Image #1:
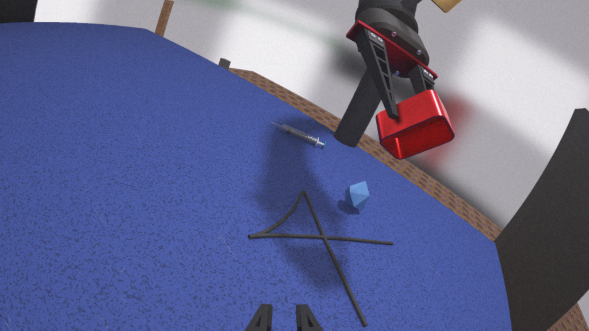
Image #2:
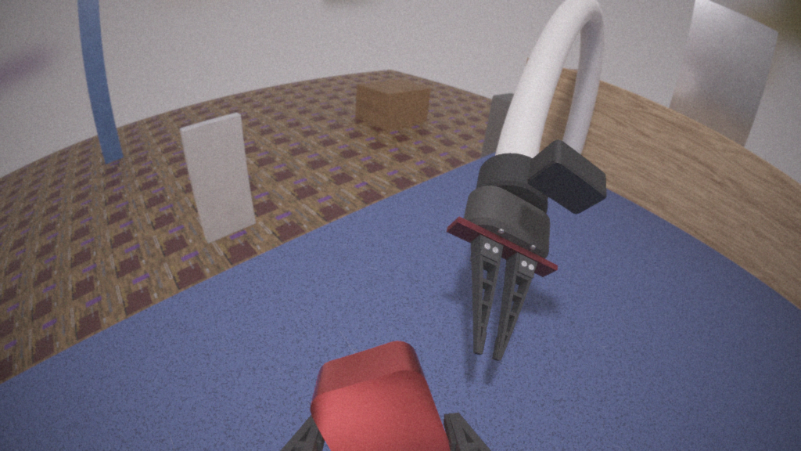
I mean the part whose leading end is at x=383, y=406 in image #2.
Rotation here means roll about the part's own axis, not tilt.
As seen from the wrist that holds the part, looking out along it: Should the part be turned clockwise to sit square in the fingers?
yes
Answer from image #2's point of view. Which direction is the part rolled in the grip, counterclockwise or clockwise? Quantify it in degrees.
19 deg counterclockwise
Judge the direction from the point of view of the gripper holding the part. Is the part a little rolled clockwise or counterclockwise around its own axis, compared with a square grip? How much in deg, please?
19 deg counterclockwise
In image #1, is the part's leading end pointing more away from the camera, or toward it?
toward
